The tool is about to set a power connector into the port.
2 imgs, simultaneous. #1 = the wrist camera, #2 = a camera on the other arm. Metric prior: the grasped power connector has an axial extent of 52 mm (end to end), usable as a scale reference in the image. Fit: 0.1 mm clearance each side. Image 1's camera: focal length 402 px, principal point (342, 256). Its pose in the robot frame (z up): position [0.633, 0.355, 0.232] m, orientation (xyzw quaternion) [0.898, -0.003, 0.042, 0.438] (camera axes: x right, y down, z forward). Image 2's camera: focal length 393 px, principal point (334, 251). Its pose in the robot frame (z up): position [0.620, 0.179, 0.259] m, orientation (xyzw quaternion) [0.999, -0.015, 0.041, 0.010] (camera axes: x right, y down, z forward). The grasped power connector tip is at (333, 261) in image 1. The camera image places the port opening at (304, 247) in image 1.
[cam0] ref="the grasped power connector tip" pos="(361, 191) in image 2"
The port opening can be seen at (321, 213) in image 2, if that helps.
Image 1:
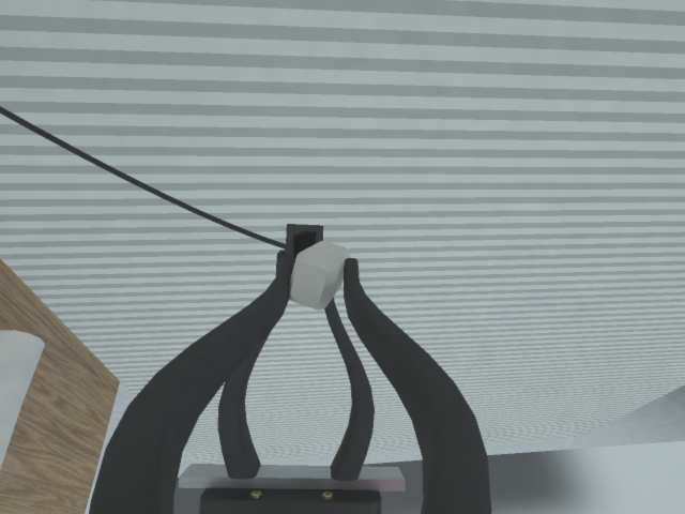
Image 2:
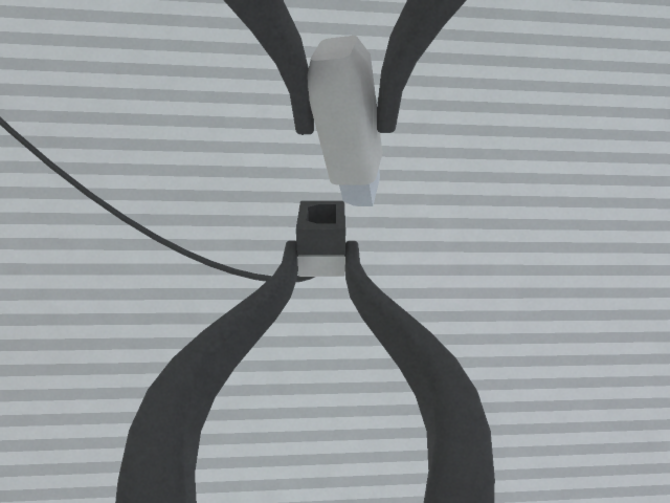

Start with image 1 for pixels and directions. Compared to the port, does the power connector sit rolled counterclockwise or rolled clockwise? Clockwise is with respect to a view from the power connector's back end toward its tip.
Clockwise

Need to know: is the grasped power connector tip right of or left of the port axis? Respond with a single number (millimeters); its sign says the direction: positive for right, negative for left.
15.1

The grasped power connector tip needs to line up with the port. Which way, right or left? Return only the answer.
Left

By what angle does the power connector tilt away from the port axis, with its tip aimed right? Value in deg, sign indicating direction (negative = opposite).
12

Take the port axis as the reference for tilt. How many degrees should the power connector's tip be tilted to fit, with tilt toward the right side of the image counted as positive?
-12°

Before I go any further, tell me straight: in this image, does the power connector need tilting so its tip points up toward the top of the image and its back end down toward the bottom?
No

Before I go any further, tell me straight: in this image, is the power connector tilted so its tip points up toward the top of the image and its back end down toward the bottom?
Yes

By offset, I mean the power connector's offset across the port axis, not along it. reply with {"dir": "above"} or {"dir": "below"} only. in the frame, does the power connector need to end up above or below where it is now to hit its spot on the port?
{"dir": "above"}

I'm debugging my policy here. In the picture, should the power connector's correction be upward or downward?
Upward
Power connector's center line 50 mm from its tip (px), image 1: (309, 282)
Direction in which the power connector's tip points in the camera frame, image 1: [0.15, -0.15, 0.98]
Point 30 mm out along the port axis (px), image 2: (320, 142)
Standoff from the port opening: 13.7 mm
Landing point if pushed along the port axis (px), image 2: (360, 223)
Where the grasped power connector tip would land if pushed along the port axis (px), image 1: (332, 263)

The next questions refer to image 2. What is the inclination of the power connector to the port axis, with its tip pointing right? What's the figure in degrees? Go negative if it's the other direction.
11

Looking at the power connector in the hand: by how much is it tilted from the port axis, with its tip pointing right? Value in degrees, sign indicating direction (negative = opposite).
11

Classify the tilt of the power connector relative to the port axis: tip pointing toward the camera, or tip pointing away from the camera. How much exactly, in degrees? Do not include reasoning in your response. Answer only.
Away, 14°

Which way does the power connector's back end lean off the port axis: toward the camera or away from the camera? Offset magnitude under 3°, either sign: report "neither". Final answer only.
Toward
